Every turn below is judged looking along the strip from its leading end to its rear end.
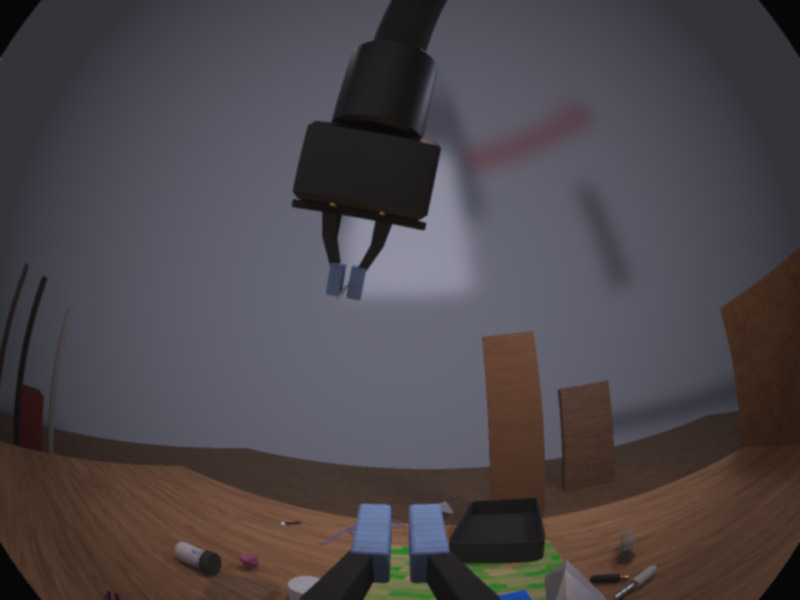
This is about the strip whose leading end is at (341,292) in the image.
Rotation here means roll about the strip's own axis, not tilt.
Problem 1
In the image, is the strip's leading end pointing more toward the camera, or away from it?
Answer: toward
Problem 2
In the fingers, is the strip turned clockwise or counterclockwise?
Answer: clockwise
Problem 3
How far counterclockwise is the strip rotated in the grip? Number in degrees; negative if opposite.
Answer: -23
